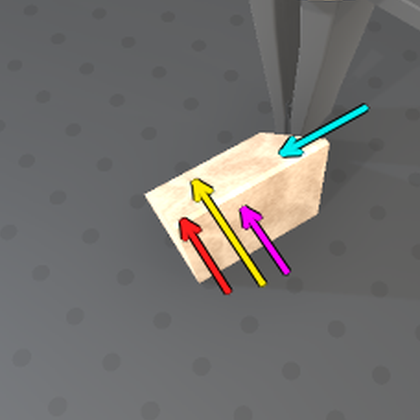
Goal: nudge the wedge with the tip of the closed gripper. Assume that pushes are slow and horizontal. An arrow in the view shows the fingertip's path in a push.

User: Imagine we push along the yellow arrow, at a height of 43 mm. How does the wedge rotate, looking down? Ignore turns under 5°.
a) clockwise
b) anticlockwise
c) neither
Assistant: a
